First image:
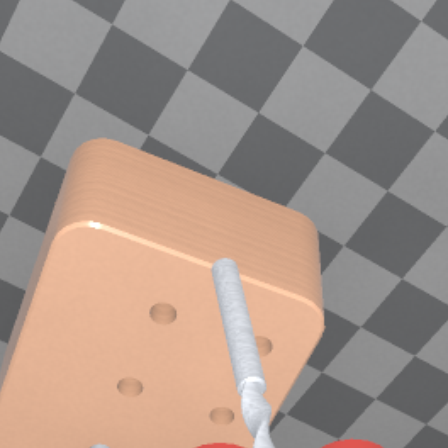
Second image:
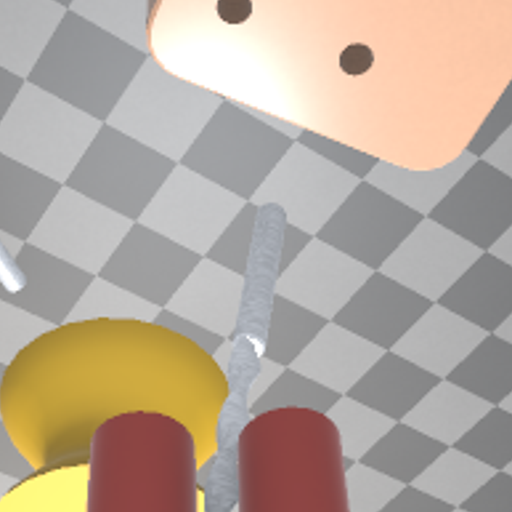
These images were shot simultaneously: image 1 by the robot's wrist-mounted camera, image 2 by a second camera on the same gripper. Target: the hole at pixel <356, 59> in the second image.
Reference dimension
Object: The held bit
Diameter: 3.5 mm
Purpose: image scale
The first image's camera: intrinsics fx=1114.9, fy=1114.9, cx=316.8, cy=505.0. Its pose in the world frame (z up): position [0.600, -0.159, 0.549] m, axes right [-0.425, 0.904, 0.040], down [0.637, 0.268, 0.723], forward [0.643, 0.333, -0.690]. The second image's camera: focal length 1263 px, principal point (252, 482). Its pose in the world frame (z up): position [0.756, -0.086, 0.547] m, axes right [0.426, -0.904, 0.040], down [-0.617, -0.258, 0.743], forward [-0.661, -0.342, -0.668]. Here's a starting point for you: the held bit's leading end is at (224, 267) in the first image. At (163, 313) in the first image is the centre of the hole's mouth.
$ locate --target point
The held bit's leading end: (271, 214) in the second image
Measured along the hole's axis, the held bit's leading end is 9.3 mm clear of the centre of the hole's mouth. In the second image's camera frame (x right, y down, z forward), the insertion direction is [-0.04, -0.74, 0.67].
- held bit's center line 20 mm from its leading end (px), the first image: (247, 367)
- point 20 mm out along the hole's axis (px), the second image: (375, 161)
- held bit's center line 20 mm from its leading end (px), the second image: (252, 323)
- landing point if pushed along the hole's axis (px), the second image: (267, 167)
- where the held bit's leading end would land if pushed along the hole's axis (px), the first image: (225, 228)
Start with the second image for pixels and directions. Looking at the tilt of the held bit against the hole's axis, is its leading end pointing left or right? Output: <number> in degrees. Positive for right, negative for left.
8
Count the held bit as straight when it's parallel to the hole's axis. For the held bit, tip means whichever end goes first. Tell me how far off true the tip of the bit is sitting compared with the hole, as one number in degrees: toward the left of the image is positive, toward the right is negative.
-8°
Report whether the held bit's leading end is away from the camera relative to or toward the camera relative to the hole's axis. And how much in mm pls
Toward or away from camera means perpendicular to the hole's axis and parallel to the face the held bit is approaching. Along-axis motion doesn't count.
12 mm away
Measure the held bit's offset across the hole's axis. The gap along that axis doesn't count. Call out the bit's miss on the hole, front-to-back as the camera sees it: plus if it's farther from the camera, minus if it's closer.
+12 mm
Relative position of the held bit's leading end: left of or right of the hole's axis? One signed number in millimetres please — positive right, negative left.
-12
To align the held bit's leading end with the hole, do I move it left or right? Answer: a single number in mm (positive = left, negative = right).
-12
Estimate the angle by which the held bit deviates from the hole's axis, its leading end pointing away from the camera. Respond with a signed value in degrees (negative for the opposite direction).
3
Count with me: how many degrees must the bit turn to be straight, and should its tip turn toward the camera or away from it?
3 degrees, toward the camera.
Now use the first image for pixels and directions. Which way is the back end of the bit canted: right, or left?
It's canted right.
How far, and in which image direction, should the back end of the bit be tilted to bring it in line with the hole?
9° to the left
